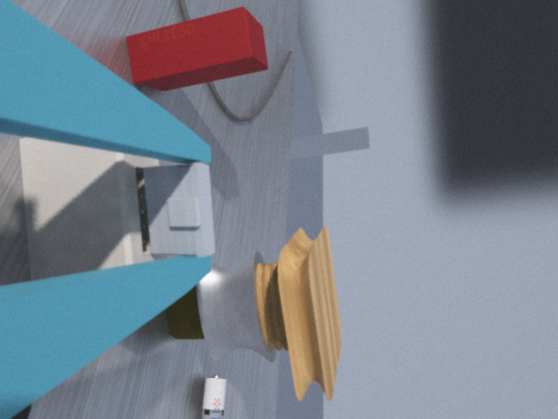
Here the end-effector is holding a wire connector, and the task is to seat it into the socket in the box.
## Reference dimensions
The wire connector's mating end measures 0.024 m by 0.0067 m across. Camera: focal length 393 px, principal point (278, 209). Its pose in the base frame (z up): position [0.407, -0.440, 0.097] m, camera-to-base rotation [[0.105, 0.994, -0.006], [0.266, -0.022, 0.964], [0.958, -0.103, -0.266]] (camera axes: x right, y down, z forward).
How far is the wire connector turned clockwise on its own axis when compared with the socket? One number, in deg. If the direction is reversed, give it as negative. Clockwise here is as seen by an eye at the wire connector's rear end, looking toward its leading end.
-10

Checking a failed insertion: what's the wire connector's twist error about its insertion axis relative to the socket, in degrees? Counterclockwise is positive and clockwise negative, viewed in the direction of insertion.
10°

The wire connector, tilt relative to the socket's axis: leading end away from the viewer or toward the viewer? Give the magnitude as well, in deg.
0 degrees

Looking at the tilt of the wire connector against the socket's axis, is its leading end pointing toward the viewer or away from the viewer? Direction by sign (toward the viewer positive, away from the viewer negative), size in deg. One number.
0

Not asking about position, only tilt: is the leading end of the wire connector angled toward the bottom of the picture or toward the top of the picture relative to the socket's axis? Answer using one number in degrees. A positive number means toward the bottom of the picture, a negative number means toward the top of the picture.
-6

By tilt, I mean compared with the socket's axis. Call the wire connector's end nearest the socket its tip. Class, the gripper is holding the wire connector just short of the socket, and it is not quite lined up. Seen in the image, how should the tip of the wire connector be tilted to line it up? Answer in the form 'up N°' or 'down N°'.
down 6°

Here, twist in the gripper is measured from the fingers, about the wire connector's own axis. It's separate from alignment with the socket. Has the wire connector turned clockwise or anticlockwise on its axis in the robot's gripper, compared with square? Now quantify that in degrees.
10 degrees anticlockwise

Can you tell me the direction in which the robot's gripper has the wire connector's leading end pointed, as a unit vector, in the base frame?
[-0.10, 0.00, -0.99]

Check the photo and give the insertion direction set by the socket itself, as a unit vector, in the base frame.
[0.00, 0.00, -1.00]

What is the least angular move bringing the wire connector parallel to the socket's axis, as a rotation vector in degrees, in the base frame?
[0, -6, 0]

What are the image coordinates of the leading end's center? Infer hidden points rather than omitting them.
(153, 209)

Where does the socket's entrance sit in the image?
(147, 211)

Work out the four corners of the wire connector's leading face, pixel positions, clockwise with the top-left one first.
(141, 167), (156, 165), (163, 248), (150, 254)

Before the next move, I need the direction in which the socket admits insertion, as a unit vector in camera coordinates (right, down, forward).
[-0.96, 0.10, 0.27]

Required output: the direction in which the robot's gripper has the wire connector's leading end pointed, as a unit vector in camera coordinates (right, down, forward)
[-0.96, 0.00, 0.27]

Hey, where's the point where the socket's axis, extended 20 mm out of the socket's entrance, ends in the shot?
(212, 203)

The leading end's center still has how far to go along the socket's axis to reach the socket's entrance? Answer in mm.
2.0 mm

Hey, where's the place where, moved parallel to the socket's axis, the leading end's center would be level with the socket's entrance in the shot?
(147, 210)

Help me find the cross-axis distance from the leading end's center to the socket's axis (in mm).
0.2
